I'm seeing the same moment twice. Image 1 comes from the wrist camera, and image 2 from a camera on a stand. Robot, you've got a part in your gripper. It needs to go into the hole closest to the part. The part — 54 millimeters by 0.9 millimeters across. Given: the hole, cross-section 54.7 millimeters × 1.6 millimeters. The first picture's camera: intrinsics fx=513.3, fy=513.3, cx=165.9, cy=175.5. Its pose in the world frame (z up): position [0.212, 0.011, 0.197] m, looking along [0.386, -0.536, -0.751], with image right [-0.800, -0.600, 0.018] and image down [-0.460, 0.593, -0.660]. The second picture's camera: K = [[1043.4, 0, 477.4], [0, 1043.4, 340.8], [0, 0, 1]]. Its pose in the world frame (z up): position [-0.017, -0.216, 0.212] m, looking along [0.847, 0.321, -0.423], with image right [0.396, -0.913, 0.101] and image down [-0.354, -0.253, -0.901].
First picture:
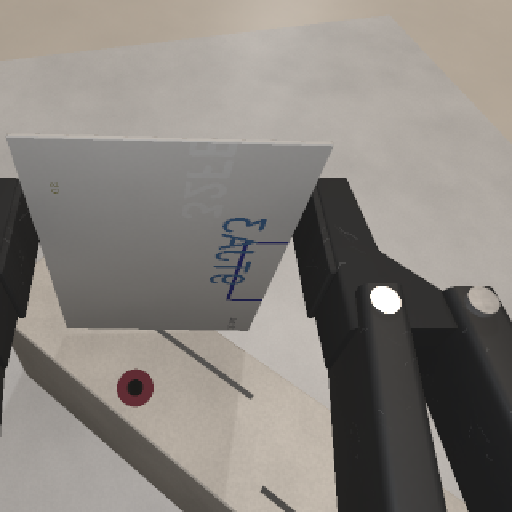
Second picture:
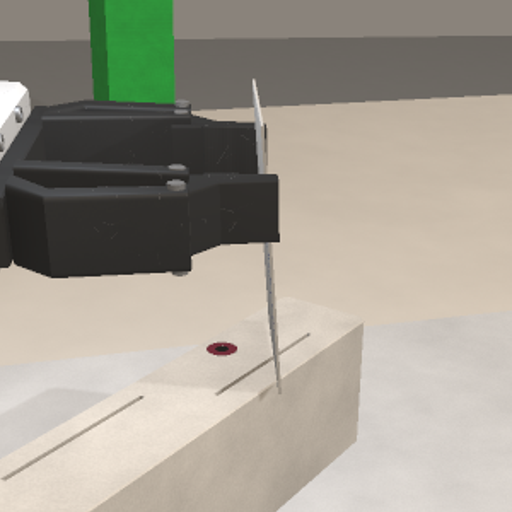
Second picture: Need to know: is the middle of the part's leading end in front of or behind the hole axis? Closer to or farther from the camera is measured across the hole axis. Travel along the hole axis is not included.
behind
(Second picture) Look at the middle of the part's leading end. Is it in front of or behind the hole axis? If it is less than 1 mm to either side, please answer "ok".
behind
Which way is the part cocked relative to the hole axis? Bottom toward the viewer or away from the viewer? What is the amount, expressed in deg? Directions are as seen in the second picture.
1° away
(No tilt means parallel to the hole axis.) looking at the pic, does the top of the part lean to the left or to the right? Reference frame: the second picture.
left
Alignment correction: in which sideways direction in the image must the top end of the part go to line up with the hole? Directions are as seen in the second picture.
Right
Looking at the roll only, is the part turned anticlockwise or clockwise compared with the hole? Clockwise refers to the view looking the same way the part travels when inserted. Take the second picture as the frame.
anticlockwise
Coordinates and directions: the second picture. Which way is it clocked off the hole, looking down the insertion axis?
Counterclockwise
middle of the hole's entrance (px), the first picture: [172, 339]
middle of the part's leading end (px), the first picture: [158, 328]
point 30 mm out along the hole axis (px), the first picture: [175, 289]
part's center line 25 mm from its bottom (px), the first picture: [160, 293]
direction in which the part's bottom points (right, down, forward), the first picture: [-0.04, 0.60, 0.80]
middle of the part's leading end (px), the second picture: [274, 354]
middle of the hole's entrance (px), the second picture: [265, 362]
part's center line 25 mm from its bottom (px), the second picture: [270, 286]
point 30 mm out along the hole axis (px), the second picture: [267, 278]
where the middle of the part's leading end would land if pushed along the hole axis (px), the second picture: [274, 356]
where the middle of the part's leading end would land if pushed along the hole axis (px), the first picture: [157, 329]
